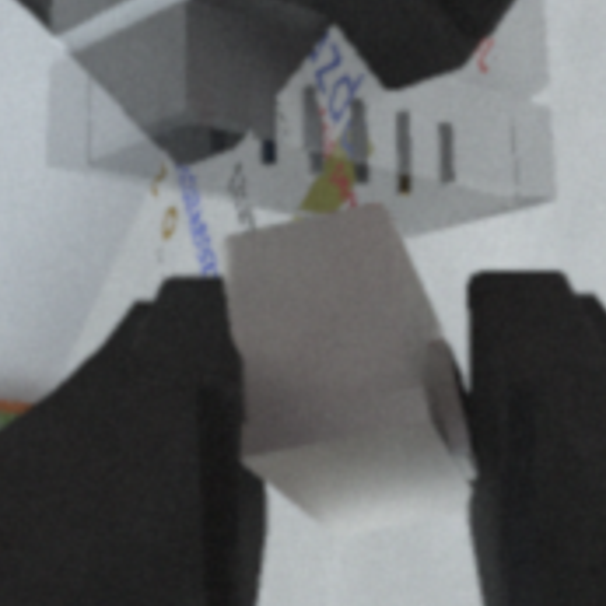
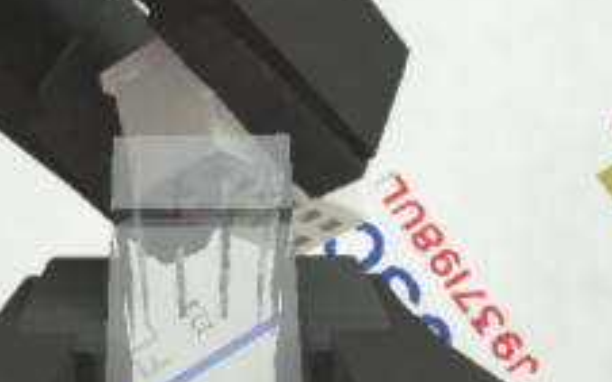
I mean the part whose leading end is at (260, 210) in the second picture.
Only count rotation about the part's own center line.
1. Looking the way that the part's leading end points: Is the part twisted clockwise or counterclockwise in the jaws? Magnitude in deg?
10° counterclockwise
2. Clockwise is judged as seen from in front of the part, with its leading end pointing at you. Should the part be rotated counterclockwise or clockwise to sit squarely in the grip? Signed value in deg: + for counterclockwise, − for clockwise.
+10
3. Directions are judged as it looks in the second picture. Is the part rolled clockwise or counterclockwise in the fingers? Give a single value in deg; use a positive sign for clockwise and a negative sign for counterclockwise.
+10
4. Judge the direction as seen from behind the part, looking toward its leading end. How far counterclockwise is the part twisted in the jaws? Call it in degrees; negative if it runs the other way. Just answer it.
+10
